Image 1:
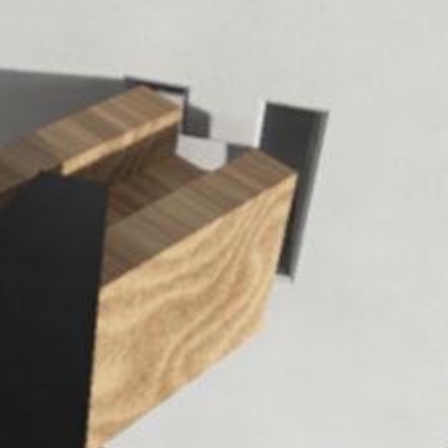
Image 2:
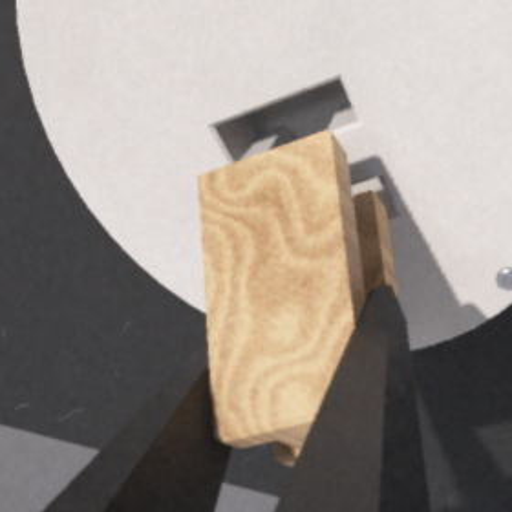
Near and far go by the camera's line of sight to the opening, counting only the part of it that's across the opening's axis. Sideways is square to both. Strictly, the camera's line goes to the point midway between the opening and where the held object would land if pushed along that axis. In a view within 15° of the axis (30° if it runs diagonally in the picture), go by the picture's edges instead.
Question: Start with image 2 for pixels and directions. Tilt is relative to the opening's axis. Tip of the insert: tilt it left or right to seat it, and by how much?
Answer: Right by 27°

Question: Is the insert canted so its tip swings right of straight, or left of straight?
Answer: Left

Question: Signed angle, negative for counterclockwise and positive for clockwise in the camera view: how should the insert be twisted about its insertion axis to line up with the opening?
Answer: -2°

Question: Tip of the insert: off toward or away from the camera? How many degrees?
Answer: Toward, 21°
